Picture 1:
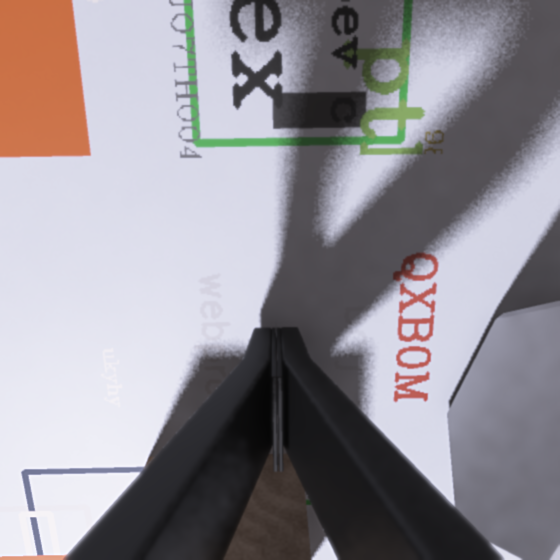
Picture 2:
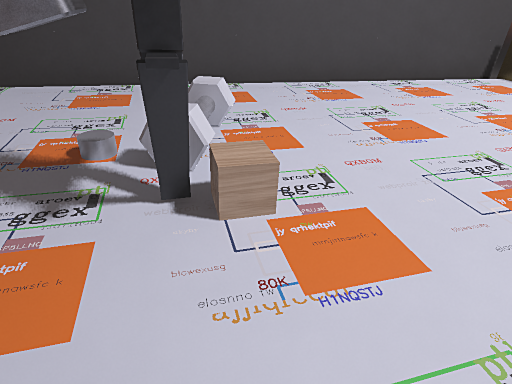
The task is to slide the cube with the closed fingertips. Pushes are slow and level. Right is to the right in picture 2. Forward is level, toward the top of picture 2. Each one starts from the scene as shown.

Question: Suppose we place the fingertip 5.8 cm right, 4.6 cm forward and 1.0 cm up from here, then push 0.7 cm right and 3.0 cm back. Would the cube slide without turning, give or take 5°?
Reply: No.

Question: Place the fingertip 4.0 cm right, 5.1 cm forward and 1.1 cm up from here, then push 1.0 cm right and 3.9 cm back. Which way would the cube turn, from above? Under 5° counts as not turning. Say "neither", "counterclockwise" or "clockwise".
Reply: neither

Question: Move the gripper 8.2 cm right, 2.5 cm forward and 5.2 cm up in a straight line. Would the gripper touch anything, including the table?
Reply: Yes.

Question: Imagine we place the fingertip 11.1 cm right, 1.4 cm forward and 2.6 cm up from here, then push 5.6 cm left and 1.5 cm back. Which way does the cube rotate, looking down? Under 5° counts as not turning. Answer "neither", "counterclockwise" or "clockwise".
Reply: neither

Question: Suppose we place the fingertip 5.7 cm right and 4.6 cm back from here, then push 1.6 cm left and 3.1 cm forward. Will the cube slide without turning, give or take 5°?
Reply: No.
